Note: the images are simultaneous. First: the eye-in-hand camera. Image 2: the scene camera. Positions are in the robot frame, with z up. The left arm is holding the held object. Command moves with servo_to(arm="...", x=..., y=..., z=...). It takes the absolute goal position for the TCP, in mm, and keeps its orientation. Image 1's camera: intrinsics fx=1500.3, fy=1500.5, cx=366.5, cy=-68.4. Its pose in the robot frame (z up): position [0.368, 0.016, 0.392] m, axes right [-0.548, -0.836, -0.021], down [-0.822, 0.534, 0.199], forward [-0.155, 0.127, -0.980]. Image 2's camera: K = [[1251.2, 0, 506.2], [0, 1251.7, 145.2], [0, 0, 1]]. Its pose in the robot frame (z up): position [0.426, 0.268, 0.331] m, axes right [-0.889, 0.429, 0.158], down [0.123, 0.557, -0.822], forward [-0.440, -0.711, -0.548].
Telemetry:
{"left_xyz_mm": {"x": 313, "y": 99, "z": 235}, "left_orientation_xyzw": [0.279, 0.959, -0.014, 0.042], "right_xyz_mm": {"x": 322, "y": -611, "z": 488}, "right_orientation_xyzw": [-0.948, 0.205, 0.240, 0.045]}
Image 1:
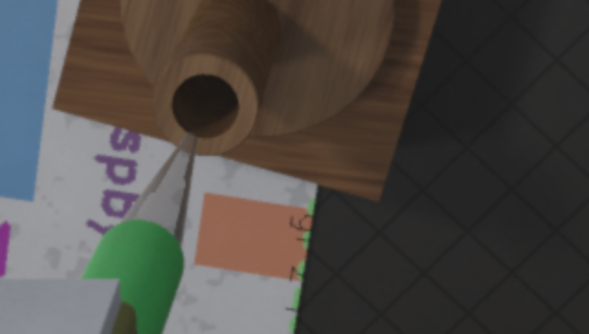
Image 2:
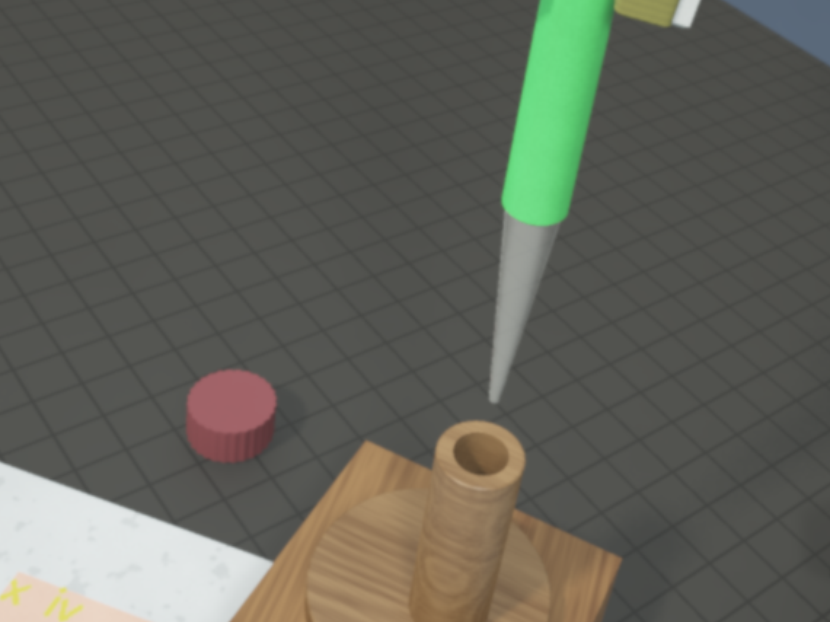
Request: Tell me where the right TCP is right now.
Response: {"x": 322, "y": -611, "z": 488}

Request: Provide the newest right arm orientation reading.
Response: [-0.948, 0.205, 0.240, 0.045]

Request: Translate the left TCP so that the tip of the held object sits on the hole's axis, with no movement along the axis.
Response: servo_to(arm="left", x=313, y=99, z=235)
